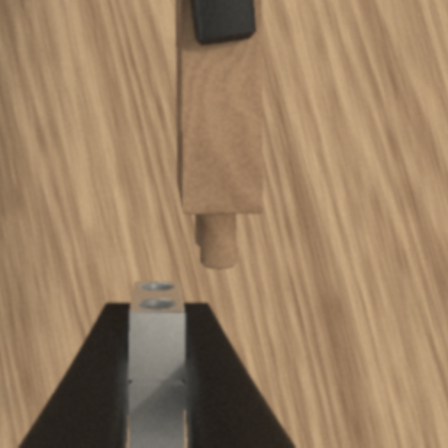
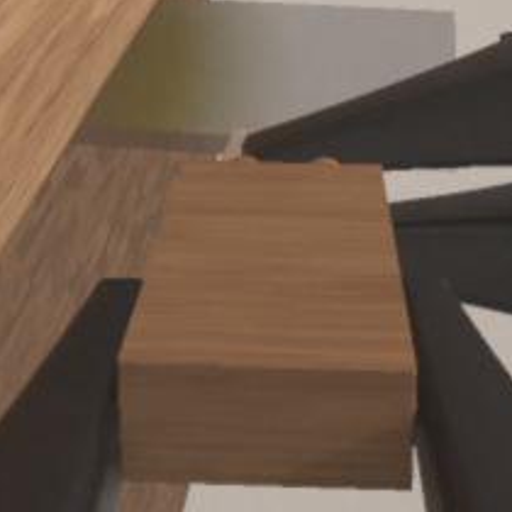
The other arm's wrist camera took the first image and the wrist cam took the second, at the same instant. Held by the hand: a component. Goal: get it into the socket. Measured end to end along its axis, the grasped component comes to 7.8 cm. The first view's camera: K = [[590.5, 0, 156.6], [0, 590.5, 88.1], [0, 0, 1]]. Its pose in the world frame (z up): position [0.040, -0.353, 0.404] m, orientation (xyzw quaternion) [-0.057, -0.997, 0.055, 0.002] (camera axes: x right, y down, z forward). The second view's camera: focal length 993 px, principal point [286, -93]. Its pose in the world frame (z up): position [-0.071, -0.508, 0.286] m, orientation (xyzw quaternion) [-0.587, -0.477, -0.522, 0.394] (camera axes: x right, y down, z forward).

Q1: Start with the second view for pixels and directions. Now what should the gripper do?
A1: Tilt the component's tail end 5° left, pivoting on its tip. Move the component 14.5 mm away from the camera. Then guide it straight in.
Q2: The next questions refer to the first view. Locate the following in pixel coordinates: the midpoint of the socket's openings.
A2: [157, 294]
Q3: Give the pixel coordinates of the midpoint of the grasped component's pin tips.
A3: [214, 254]
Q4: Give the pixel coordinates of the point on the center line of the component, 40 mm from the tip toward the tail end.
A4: [213, 88]
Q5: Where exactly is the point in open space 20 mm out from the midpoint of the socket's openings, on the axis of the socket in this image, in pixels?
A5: [157, 212]
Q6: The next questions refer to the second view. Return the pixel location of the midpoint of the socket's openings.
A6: [271, 217]
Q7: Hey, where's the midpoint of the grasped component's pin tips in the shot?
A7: [283, 175]
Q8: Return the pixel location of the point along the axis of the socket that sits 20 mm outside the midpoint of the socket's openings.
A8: [257, 261]
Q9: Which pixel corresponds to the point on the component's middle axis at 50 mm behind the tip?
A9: [274, 306]
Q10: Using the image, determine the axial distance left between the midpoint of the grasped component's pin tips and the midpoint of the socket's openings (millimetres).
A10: 10.5 mm
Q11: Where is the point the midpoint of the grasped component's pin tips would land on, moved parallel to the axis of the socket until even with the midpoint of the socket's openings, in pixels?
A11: [289, 156]
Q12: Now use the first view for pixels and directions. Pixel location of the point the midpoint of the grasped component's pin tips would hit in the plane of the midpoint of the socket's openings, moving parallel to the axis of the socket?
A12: [215, 298]
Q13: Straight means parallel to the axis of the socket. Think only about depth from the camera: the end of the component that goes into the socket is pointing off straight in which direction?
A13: Away from the camera
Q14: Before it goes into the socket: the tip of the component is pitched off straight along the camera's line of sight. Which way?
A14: Away from the lens
